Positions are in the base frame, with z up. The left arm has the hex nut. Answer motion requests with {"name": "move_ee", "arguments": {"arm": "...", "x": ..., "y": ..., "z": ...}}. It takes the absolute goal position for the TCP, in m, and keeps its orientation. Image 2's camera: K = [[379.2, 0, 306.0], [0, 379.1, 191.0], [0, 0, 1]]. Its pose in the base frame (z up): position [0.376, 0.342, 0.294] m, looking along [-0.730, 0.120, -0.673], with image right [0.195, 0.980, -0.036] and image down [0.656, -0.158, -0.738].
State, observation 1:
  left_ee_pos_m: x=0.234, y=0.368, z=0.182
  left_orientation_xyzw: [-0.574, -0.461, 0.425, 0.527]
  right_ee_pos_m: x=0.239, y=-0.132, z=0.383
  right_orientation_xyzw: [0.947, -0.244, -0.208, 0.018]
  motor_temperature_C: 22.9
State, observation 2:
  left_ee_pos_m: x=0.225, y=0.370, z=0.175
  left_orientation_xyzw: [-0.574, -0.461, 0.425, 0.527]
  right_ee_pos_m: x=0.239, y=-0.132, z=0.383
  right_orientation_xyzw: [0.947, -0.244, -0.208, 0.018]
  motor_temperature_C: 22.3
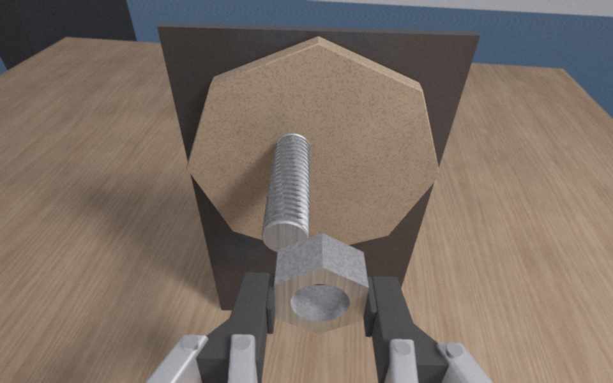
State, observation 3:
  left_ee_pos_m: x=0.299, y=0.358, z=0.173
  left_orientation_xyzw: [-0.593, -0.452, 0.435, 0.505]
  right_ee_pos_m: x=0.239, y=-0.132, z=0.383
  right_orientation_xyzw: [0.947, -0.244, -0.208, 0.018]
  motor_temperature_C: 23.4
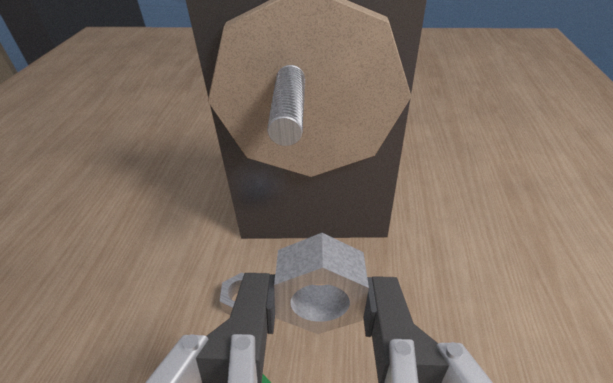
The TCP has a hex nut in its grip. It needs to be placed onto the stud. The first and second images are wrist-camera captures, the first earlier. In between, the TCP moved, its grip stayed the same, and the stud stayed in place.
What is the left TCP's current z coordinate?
0.173 m
